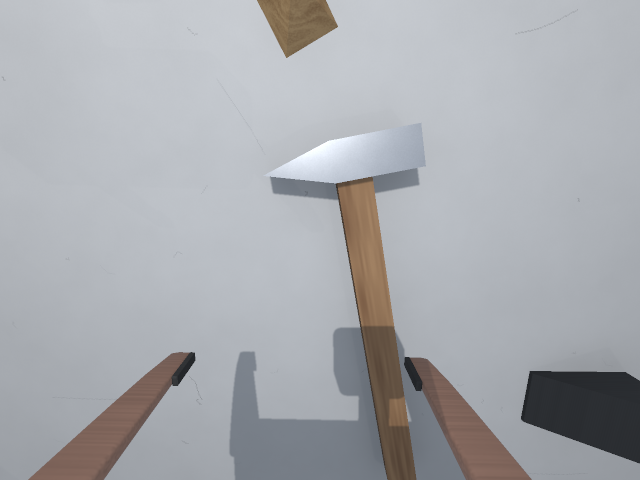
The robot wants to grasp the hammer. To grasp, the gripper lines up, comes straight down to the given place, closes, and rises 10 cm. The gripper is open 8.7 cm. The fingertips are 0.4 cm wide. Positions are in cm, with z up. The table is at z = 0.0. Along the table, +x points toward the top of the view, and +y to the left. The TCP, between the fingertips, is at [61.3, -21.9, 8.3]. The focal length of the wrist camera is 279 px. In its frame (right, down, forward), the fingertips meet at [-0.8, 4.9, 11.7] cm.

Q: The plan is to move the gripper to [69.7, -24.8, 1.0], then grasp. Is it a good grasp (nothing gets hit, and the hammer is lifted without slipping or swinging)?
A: No

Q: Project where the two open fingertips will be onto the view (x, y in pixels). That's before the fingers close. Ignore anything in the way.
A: [282, 158] and [424, 162]
